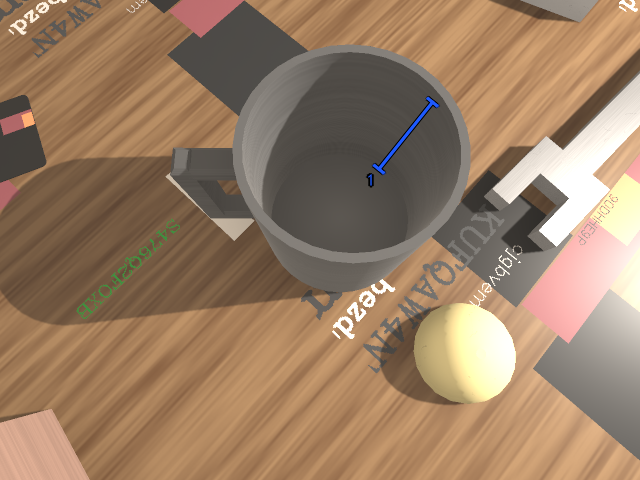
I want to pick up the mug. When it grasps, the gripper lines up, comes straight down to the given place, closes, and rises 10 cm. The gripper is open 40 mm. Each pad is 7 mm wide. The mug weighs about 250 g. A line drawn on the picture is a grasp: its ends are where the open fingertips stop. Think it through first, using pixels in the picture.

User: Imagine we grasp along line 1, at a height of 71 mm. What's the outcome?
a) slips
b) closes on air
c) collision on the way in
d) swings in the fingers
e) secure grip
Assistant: Open fingertips: [378, 169] and [432, 102]
Way in: clear.
The fingers overlap it by 21 mm from their tips.
Width at the pads: 5 mm
Once gripped, the pads press on it about 5° from head-on.
Weight: about 250 g
Center of mass: [331, 196], 47 mm horizontally from the middle of where it's gripped
The pads can hold that.
Answer: e
